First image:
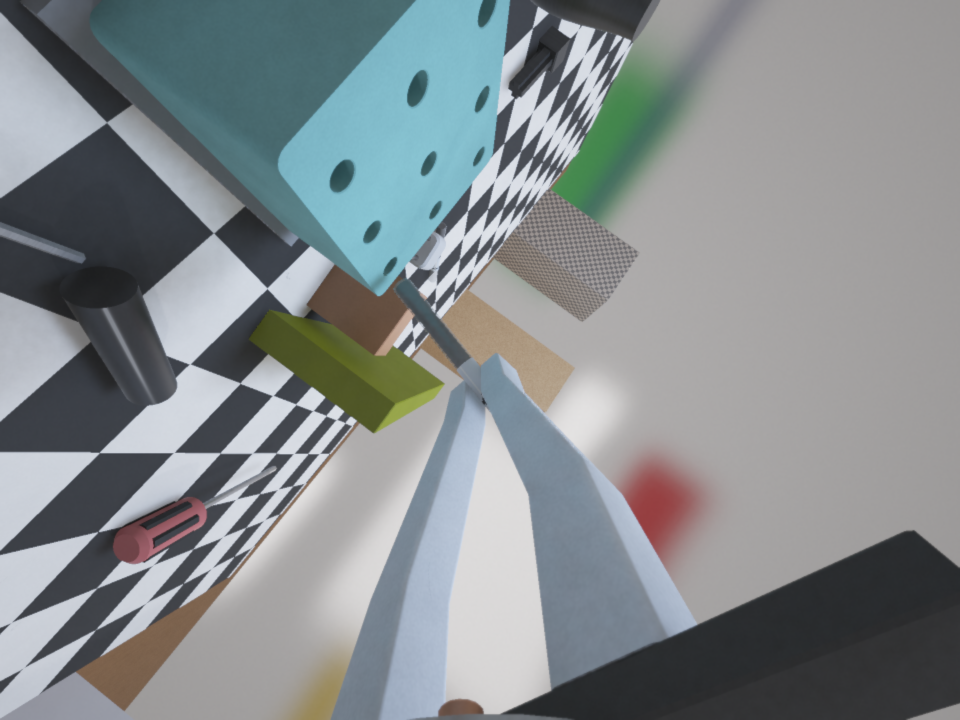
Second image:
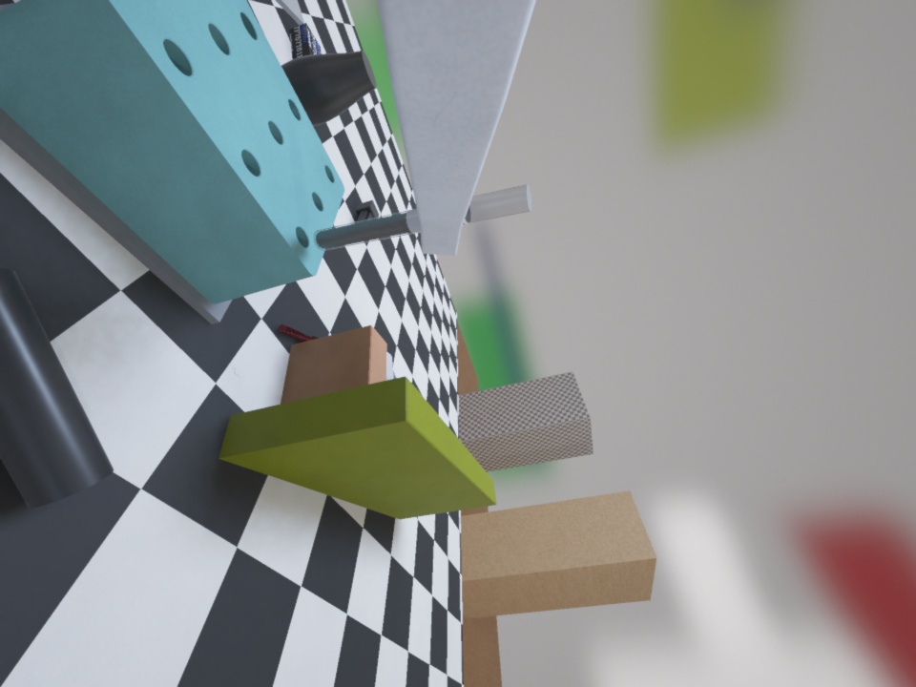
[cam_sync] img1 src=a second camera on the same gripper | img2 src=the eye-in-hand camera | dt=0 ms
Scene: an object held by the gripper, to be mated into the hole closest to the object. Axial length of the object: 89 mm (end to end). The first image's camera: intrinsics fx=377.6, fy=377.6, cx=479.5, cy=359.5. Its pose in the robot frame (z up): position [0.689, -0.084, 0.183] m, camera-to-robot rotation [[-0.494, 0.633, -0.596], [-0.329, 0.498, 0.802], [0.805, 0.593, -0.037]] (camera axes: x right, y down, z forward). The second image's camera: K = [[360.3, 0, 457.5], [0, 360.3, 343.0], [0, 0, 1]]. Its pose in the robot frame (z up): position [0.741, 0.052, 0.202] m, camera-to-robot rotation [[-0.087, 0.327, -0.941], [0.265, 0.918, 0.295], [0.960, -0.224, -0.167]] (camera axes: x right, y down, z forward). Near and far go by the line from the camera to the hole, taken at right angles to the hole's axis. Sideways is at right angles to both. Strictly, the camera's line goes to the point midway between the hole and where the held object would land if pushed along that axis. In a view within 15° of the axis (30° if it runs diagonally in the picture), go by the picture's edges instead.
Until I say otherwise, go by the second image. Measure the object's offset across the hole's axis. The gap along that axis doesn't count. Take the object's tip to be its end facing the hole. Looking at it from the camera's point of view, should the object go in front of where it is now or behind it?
behind
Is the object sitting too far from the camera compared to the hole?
No
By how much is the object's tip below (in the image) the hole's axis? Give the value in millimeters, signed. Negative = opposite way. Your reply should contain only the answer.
3.3
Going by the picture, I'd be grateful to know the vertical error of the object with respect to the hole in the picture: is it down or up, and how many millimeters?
Down, 3.3 mm
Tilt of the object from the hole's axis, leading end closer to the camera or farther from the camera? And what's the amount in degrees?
15° farther
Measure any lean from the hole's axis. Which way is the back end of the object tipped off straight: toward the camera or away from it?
The back end is tipped toward the camera.
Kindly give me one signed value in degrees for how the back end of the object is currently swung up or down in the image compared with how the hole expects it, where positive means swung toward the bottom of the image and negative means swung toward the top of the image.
+4°
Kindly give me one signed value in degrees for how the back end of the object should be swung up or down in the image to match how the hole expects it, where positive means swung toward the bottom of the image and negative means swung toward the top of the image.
-4°
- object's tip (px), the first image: (401, 284)
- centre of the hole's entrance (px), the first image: (390, 266)
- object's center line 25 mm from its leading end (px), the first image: (436, 328)
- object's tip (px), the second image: (320, 240)
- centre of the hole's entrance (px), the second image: (302, 237)
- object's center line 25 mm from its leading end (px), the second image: (369, 230)
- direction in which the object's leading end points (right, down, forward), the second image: [-0.93, 0.05, 0.37]
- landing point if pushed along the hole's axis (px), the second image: (304, 245)
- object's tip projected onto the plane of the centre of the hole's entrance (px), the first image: (387, 274)
